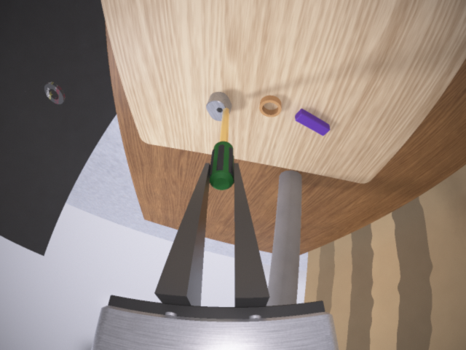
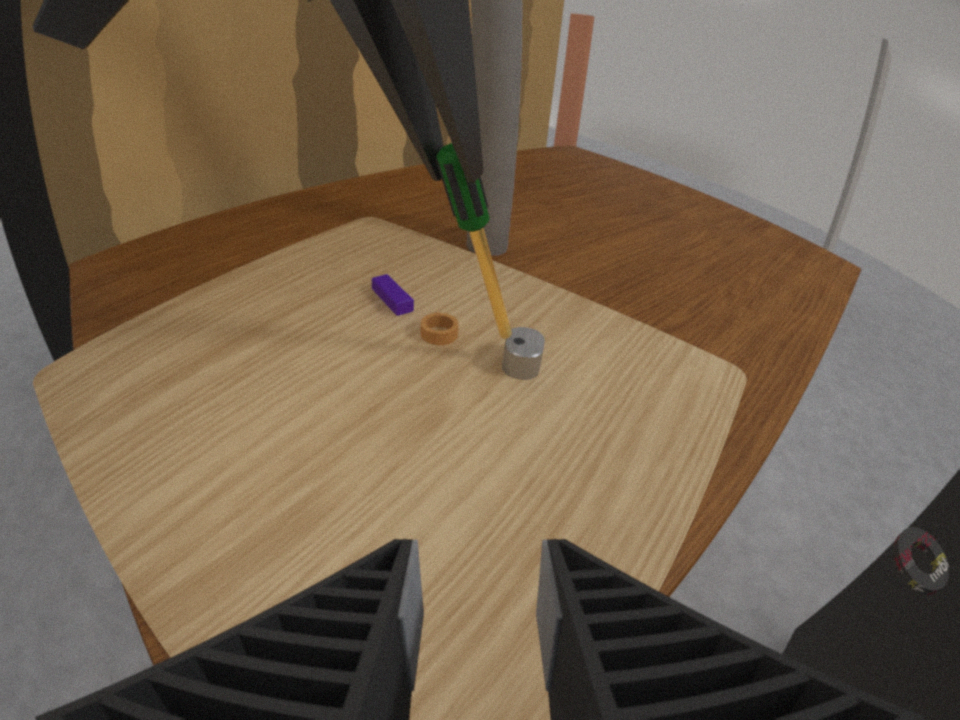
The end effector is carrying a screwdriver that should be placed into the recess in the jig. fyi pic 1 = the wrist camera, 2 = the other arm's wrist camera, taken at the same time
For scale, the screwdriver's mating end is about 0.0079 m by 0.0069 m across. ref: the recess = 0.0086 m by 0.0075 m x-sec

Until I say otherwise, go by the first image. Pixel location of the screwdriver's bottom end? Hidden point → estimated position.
(226, 110)
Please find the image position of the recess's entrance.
(219, 110)
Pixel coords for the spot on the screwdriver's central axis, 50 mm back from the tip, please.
(224, 129)
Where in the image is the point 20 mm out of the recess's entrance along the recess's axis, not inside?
(216, 121)
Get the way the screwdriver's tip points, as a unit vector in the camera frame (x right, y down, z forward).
[0.00, -0.63, 0.78]
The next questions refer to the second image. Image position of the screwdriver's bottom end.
(506, 335)
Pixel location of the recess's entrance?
(519, 341)
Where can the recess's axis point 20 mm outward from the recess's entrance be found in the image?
(523, 315)
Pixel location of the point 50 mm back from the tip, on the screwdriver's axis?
(489, 275)
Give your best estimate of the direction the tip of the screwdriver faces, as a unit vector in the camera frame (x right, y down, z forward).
[0.23, 0.66, 0.72]
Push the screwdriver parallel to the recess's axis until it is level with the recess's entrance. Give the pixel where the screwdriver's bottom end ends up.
(505, 338)
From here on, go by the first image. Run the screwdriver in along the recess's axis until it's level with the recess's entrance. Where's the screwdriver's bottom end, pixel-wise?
(226, 109)
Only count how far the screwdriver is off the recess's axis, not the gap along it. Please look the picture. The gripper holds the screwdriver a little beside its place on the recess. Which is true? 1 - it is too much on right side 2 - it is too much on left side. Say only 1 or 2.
1
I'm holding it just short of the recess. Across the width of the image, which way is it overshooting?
To the right.
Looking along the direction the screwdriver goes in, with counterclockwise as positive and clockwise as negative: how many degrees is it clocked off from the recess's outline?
-20°
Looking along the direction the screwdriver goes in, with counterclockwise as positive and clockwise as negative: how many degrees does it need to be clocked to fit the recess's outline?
20°
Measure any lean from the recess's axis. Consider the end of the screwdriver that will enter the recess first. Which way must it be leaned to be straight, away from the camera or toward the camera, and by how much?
Toward the camera, 20°
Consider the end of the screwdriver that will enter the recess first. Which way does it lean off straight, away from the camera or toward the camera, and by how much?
Away from the camera, 20°
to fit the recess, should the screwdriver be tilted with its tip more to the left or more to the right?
right
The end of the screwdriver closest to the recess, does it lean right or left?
It leans left.
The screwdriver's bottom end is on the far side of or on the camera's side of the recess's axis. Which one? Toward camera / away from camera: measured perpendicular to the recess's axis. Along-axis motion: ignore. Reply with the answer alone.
camera's side
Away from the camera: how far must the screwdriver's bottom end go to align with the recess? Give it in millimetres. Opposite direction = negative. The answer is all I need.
+5
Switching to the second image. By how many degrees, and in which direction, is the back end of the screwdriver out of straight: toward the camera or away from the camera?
12°, toward the camera
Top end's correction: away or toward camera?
away
